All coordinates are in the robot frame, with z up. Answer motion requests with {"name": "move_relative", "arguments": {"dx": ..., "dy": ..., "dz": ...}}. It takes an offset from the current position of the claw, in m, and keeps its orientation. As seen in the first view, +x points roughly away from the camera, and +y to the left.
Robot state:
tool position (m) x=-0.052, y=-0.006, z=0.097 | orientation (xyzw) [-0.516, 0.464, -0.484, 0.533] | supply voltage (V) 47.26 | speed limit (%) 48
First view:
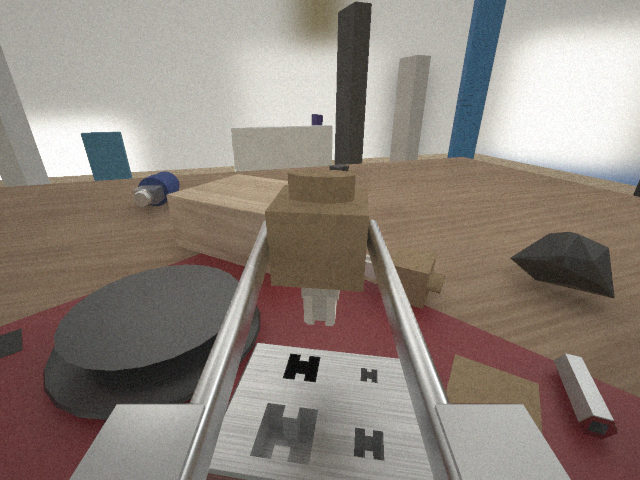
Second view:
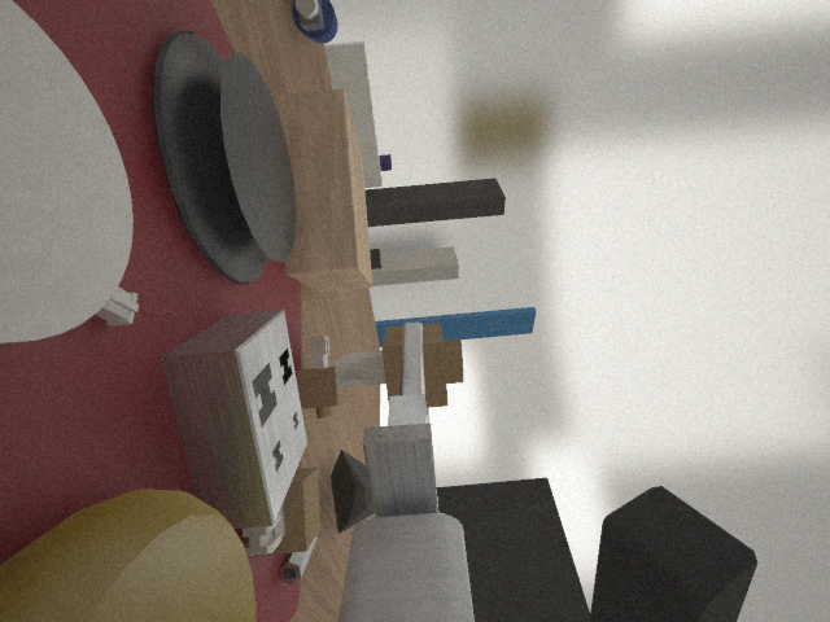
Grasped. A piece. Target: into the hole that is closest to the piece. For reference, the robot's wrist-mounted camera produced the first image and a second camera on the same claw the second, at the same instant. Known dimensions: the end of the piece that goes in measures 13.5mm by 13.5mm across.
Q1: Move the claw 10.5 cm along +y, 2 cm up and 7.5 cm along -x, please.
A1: {"name": "move_relative", "arguments": {"dx": -0.075, "dy": 0.105, "dz": 0.020}}
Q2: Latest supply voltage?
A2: 47.26 V
